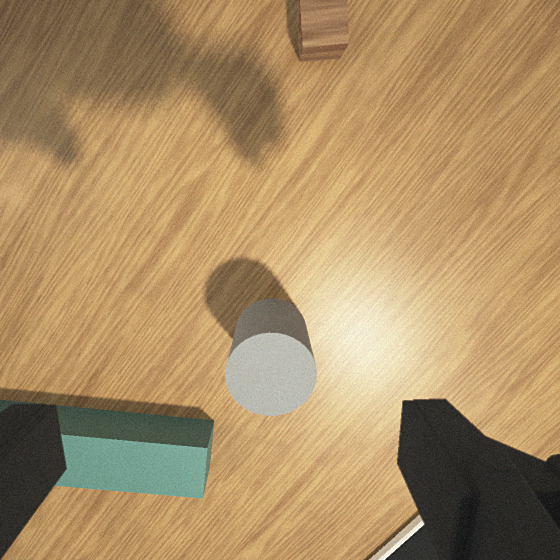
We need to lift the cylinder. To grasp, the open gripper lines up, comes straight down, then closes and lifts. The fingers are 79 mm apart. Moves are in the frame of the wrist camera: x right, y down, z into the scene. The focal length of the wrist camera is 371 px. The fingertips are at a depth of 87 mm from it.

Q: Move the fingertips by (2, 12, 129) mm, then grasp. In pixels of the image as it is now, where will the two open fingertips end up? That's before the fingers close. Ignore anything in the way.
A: (196, 363) and (332, 362)

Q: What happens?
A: It's held firmly, and lifts cleanly.

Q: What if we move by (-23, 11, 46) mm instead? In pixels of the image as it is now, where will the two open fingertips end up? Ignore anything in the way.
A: (74, 413) and (295, 410)

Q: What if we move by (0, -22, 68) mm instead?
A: (157, 315) and (347, 313)

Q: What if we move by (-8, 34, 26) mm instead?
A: (86, 513) and (346, 508)
